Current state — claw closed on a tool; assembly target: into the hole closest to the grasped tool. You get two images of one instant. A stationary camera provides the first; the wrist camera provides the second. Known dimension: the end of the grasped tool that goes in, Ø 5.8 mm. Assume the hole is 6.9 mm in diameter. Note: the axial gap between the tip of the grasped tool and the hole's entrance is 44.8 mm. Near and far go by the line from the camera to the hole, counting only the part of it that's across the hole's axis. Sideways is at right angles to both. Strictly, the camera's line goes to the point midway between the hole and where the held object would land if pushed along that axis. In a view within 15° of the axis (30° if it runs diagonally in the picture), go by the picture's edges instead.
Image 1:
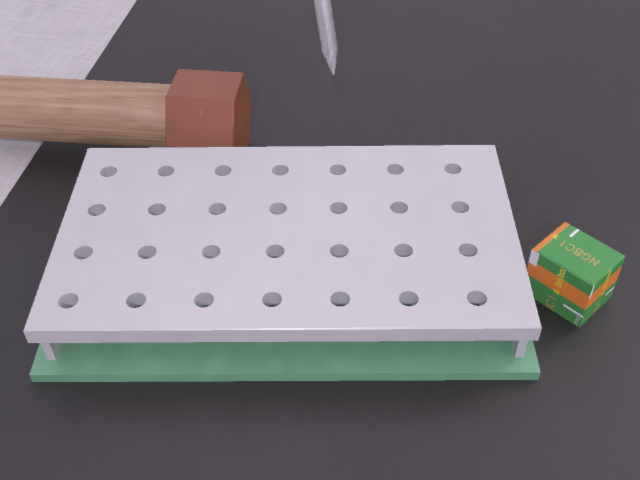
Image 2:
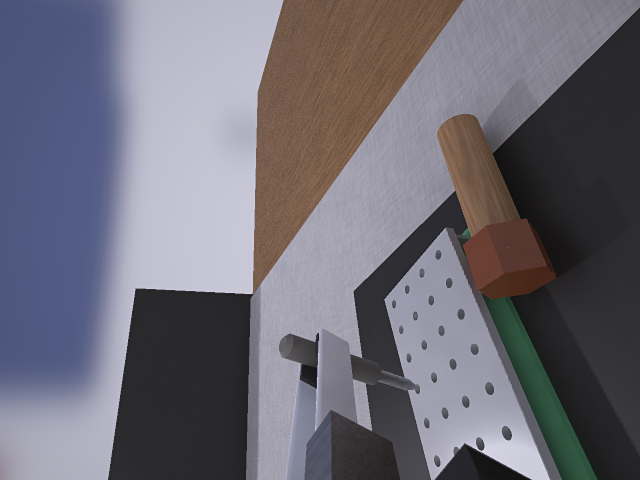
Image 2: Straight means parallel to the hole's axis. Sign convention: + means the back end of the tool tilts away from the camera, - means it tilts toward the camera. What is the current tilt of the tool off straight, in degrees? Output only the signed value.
-14
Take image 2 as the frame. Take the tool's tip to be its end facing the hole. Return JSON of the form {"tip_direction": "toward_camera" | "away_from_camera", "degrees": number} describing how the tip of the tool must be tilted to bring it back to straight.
{"tip_direction": "toward_camera", "degrees": 14}
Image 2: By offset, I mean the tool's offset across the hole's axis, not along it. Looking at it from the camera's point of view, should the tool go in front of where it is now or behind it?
front
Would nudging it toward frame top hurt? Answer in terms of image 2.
Yes
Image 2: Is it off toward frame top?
Yes
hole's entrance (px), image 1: (337, 169)
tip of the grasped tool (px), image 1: (333, 74)
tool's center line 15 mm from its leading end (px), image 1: (327, 32)
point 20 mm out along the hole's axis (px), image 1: (337, 129)
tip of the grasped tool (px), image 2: (418, 388)
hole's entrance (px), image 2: (489, 388)
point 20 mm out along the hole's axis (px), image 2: (459, 389)
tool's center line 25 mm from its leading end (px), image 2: (383, 376)
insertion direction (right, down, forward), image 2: [0.94, 0.09, 0.32]
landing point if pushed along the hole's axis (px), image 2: (487, 386)
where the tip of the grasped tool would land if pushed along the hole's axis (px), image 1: (333, 171)
